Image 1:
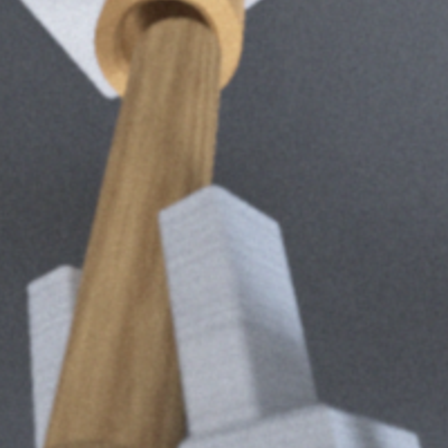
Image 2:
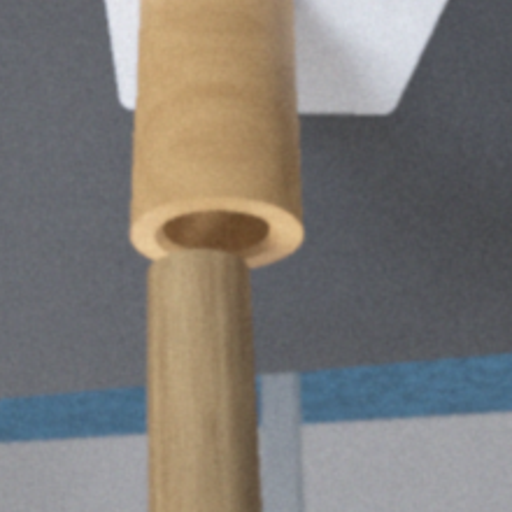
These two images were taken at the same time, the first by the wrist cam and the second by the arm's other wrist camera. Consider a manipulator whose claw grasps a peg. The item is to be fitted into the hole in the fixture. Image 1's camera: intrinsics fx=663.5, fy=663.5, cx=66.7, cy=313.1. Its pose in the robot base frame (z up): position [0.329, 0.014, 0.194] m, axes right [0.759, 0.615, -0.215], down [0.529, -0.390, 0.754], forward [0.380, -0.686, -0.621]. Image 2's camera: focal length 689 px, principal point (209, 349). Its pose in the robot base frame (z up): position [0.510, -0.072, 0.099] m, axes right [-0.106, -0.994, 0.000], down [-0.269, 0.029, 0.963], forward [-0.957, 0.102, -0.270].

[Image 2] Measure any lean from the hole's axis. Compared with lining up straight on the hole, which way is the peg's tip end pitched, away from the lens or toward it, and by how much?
Away from the lens, 4°

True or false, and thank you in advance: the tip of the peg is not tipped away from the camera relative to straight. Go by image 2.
False
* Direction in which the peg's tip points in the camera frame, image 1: [0.19, -0.80, 0.57]
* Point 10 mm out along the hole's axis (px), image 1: (160, 68)
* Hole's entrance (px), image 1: (165, 47)
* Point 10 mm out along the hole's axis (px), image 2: (216, 282)
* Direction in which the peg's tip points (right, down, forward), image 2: [-0.03, -0.94, 0.33]
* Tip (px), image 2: (199, 273)
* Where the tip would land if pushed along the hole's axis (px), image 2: (199, 235)
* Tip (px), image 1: (177, 60)
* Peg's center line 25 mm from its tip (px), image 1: (166, 127)
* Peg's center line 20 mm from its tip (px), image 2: (201, 363)
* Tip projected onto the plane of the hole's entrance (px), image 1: (180, 42)
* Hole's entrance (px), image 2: (216, 238)

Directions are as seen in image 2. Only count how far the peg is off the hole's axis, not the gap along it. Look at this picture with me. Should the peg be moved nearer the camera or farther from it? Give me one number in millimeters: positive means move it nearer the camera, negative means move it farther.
-1.5 mm

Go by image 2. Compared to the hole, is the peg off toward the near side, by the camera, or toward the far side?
Toward the near side, 1.5 mm.

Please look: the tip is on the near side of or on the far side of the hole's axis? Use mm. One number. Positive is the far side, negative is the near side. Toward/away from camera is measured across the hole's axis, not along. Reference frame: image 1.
-1.9
